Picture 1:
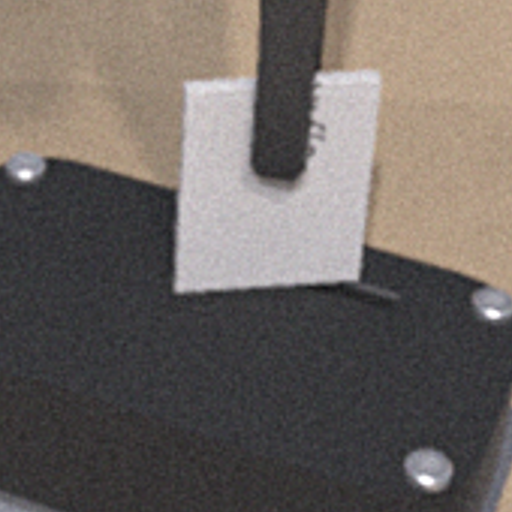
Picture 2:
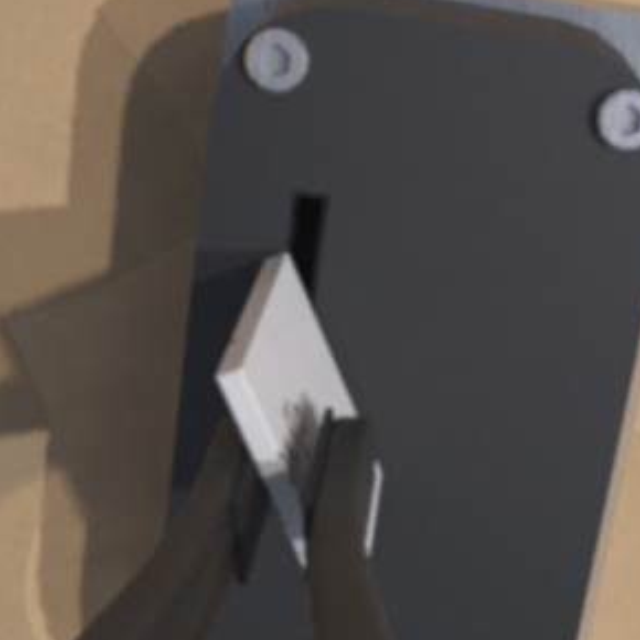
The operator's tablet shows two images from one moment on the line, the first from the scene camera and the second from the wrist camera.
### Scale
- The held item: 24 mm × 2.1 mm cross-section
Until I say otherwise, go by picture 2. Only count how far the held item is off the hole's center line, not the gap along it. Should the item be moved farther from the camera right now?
No
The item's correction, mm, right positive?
-4.2 mm
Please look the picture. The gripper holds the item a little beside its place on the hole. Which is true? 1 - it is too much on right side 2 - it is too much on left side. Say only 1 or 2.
1
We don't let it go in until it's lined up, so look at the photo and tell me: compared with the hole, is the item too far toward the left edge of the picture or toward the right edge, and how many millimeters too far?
Toward the right edge, 4.2 mm
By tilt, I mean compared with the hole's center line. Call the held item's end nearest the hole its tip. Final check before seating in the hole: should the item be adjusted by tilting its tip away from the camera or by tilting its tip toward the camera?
It should be adjusted by tilting its tip 2.5° away from the camera.
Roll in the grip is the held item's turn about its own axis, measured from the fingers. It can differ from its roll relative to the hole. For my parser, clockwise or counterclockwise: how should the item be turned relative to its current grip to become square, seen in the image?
clockwise
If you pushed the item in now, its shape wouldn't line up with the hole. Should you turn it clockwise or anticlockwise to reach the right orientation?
Turn it clockwise.
